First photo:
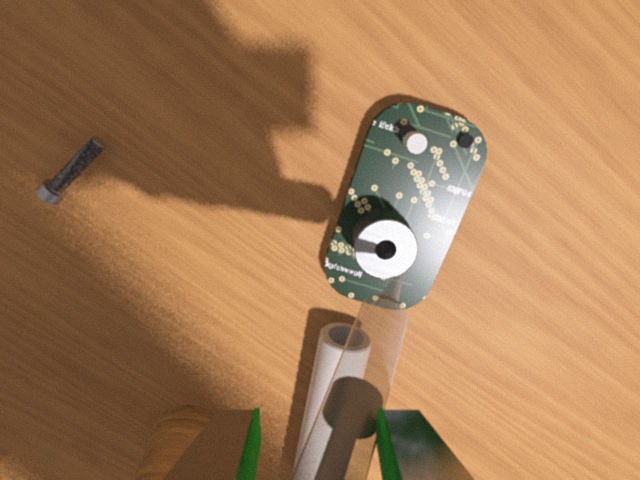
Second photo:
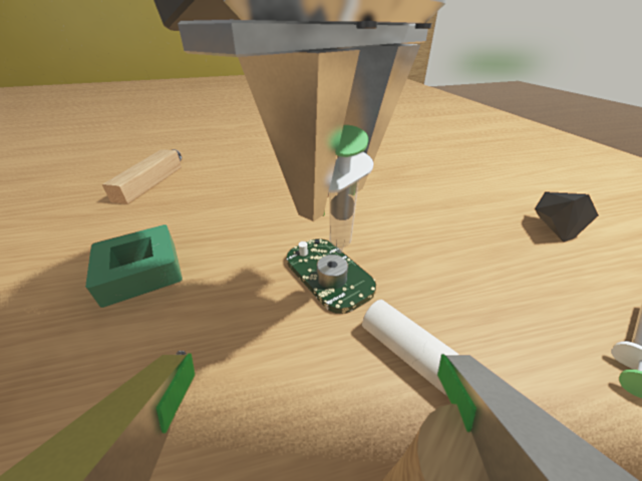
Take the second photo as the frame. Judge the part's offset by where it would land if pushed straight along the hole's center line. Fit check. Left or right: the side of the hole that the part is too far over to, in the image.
Right

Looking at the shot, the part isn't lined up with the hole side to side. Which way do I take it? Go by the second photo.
Left

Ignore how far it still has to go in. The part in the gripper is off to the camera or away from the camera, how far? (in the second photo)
To the camera, 1.3 mm.

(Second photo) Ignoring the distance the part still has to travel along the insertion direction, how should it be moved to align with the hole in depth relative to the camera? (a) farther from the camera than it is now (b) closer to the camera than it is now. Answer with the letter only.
a

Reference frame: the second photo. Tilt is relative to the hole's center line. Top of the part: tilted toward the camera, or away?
Toward

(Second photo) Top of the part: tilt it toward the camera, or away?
Away
